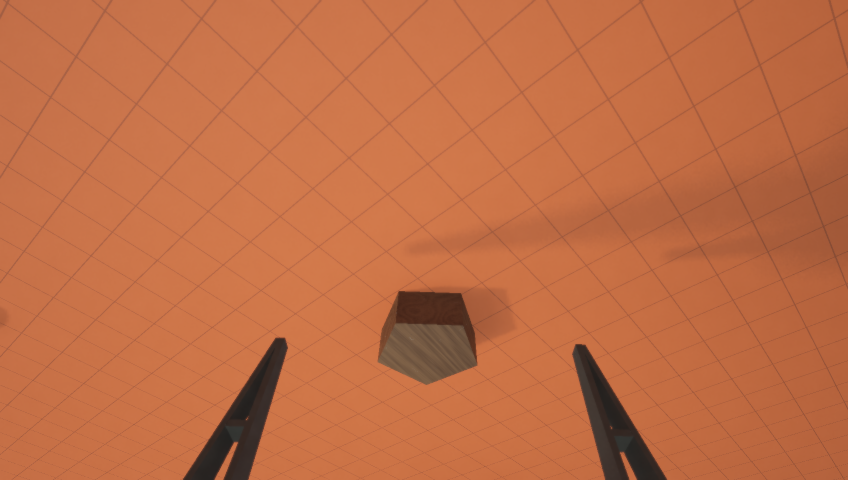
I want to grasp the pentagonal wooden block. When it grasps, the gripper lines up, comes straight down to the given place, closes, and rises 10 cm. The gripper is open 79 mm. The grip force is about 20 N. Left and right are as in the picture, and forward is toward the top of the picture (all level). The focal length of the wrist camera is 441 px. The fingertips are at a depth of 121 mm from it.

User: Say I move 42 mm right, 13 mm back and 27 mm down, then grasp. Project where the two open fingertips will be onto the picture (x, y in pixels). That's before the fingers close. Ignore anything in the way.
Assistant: (438, 305) and (672, 310)

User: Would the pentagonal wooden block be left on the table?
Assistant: Yes.

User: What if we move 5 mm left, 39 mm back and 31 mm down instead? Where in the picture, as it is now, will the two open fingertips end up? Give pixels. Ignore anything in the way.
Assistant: (315, 343) and (521, 348)
